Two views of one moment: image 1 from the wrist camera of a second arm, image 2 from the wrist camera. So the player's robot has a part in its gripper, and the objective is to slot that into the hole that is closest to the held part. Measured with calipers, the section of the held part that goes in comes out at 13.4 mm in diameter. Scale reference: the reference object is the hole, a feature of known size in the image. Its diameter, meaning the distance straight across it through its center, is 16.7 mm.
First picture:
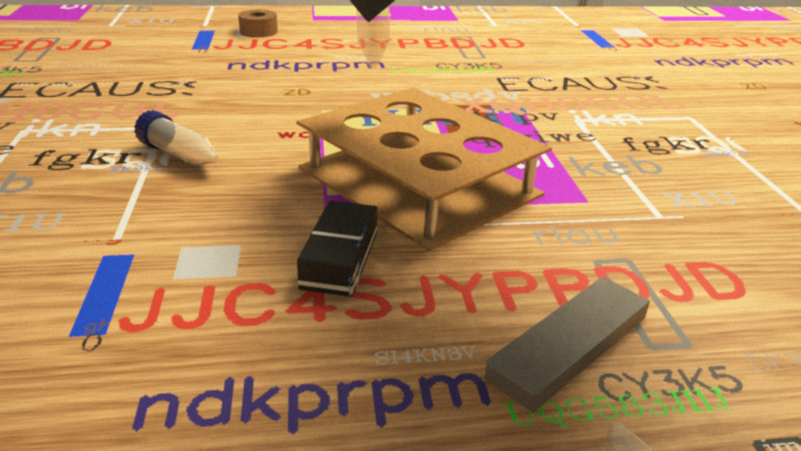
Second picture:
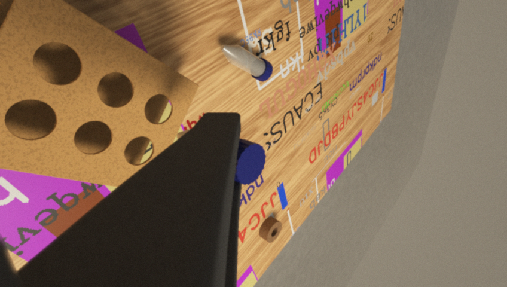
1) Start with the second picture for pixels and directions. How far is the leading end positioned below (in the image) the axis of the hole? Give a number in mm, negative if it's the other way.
7.3
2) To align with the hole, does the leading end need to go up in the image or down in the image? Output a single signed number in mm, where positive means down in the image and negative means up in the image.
-7.3
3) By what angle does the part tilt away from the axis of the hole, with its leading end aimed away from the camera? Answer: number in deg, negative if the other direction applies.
2
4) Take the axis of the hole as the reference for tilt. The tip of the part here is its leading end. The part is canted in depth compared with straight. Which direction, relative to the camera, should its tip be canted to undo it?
Toward the camera
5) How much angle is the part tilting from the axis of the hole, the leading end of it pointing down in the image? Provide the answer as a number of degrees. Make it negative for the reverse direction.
4
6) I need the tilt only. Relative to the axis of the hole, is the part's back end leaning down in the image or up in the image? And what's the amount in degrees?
up, 4°
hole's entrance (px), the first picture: (362, 121)
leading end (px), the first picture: (373, 66)
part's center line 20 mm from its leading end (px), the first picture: (373, 20)
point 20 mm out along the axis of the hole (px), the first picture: (362, 77)
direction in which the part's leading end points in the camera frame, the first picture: [-0.01, 0.81, 0.59]
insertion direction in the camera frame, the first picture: [-0.03, 0.85, 0.53]
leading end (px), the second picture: (179, 135)
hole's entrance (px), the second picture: (159, 109)
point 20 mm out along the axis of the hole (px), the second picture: (180, 119)
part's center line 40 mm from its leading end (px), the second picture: (235, 158)
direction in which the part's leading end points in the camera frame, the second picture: [-0.74, -0.25, 0.62]
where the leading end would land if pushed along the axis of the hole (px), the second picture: (155, 122)
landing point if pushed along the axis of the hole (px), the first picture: (373, 116)
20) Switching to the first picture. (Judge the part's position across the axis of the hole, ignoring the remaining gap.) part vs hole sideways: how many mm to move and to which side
4.8 mm, left
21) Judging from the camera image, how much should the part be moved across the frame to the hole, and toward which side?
4.8 mm toward the left
